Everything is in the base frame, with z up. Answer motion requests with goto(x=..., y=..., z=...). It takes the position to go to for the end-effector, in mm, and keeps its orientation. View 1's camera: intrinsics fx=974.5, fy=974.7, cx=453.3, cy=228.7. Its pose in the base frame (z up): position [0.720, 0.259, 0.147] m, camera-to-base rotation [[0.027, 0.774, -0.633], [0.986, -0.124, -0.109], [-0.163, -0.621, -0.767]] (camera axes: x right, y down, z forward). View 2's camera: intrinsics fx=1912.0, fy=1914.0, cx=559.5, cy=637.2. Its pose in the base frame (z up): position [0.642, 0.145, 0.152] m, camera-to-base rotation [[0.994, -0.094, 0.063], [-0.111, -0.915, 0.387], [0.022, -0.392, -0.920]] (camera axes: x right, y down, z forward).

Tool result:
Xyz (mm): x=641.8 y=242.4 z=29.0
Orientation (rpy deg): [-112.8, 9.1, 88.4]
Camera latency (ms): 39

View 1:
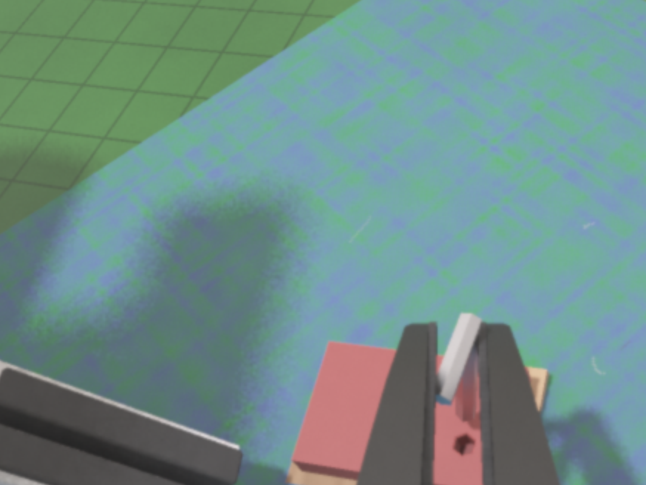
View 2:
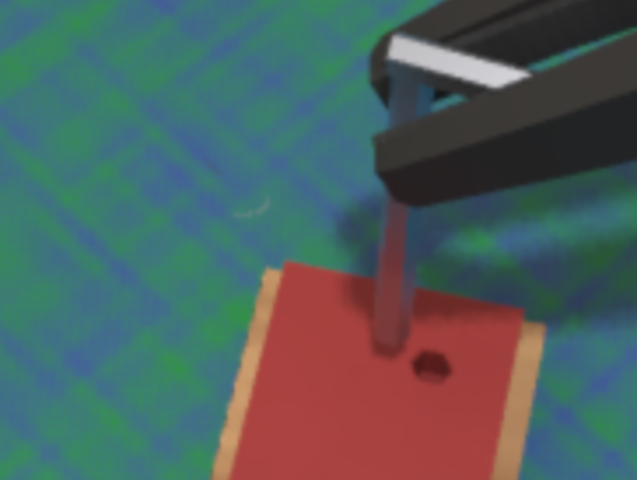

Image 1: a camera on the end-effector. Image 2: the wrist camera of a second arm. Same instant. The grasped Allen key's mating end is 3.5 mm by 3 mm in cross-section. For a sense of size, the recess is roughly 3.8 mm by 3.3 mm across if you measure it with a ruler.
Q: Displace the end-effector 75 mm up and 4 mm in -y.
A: goto(x=641.8, y=238.4, z=104.0)
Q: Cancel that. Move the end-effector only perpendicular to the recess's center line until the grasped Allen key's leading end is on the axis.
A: goto(x=645.6, y=241.2, z=28.6)
